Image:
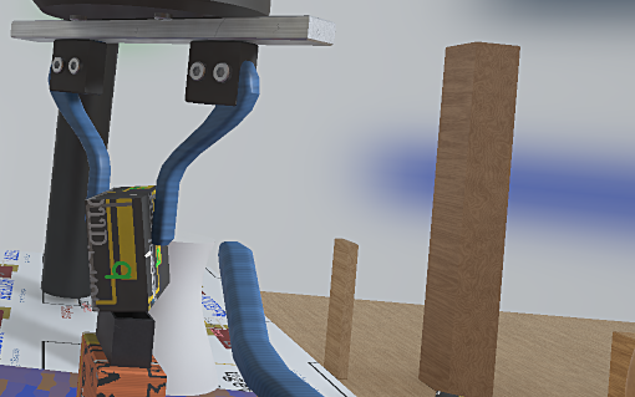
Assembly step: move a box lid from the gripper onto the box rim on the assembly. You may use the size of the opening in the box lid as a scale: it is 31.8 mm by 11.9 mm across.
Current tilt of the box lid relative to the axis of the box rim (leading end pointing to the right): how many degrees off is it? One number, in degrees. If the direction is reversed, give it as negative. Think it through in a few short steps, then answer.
Leading end at [133, 296]
30 mm back along its center line: [126, 194]
If it were straight, that would be at [143, 194]
The difference has a component of 16.3 px to the left
At about 3.4 px/mm, that's 16.3 / 3.4 = 4.8 mm
Its rear end leans asin(4.8 / 30) = 9° that way, so its leading end points to the right
=> 9
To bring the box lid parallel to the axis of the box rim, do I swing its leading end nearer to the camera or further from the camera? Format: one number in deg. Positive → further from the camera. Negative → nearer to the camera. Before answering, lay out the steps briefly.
If it were straight, the box lid would be seen about 78° from end-on
It's seen about 77° from end-on
Its rear end leans 78 - 77 = 1° nearer to the camera, so its leading end points further from the camera
=> -1
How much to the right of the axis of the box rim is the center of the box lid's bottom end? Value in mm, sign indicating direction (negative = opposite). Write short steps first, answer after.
Leading end at [133, 296], box rim at [125, 306]
Gap along the axis ≈ 3.1 mm
Pushed straight on, it lands at [132, 307]
Its miss has a component of 7.2 px to the right
Scale that way ≈ 3.42 px/mm
Offset = 7.2 / 3.42 = 2.1 mm
=> 2.1
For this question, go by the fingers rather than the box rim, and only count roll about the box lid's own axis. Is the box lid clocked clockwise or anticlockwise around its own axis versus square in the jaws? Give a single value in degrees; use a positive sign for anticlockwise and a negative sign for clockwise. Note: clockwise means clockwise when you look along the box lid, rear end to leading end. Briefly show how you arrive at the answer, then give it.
Across its leading end, its midline runs from [107, 296] to [160, 296]
Square in the fingers, that would run from [114, 293] to [153, 299]
So it's rolled about 32° anticlockwise
=> 32
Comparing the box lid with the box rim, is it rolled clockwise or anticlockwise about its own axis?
Clockwise
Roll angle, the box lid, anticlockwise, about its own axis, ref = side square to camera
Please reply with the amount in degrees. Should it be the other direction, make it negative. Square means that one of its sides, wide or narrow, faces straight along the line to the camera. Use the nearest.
-13
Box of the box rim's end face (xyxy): [99, 293, 155, 321]
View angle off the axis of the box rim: 78 degrees
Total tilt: 9 degrees
